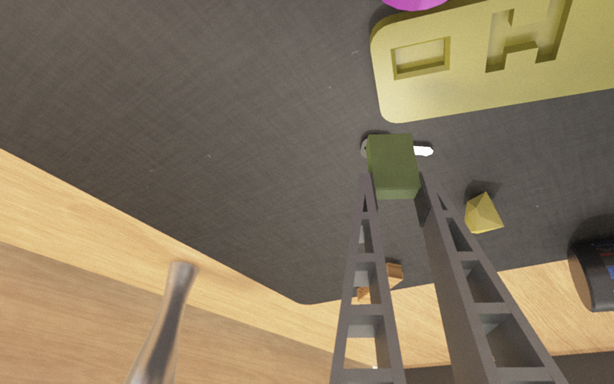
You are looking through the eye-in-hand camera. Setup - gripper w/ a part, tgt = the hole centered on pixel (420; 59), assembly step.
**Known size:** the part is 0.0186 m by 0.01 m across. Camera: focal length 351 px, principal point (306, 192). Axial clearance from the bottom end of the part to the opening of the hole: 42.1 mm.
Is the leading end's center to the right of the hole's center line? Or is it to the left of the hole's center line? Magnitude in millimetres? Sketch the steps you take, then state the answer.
Leading end at (387, 139), hole at (420, 59)
Gap along the axis ≈ 42.1 mm
Pushed straight in, it lands at (382, 81)
Its miss has a component of 41.4 px to the left
Scale that way ≈ 2.1 px/mm
Offset = 41.4 / 2.1 = 19.7 mm
Answer: 19.7 mm left
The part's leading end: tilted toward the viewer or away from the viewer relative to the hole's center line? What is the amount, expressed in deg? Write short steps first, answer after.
If it were straight, the part would be seen about 45° from end-on
It's seen about 55° from end-on
Its rear end leans 55 - 45 = 10° away from the viewer, so its leading end points toward the viewer
Answer: 10° toward
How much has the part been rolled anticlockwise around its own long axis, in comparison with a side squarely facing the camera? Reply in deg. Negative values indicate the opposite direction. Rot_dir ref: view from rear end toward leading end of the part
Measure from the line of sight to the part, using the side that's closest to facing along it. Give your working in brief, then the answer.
Across its leading end, its midline runs from (368, 140) to (406, 139)
Square to the camera, that would run from (368, 142) to (407, 136)
So it's rolled about 14° clockwise
Answer: -14
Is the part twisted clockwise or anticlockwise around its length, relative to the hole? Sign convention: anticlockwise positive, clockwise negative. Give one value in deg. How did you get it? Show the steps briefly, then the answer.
Across its leading end, its midline runs from (368, 140) to (406, 139)
Matched to the hole, that would run from (368, 143) to (407, 136)
So it's rolled about 15° clockwise
Answer: -15
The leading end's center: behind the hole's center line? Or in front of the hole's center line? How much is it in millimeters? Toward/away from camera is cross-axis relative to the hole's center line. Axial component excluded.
7.4 mm behind
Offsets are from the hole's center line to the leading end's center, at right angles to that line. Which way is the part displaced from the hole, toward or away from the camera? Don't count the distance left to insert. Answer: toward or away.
away
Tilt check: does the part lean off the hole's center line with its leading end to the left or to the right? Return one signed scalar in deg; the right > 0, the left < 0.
-1
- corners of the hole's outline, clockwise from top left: (394, 51), (445, 40), (445, 67), (397, 76)
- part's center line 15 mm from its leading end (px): (391, 168)
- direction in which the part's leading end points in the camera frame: [-0.01, -0.89, 0.46]
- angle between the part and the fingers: 11°
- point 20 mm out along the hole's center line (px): (426, 85)
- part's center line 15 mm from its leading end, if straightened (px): (390, 165)
